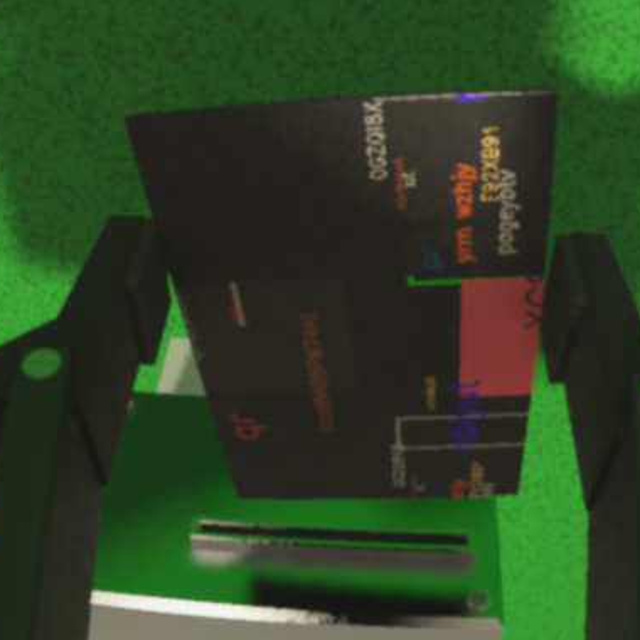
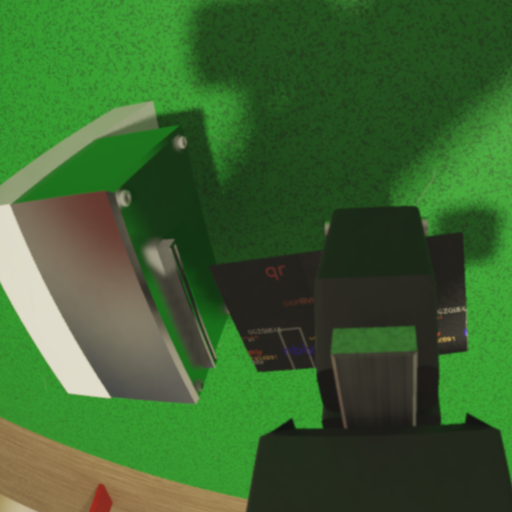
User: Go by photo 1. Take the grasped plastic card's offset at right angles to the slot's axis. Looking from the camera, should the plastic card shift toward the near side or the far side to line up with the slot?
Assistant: Near side
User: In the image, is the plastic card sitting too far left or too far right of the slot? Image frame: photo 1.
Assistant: Right
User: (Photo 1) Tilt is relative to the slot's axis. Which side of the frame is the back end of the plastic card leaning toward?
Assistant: Left
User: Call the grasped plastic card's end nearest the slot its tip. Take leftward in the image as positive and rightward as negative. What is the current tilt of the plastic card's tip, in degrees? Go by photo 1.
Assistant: -6°
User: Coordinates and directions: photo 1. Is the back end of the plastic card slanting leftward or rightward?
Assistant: It slants leftward.
